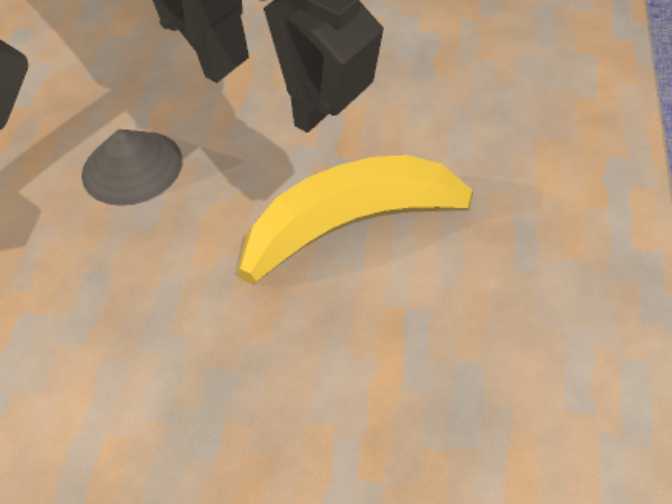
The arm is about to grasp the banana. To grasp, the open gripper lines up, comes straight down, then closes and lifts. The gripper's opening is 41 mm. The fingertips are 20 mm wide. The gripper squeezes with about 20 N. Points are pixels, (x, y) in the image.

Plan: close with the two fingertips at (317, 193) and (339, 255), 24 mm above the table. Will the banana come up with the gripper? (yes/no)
no
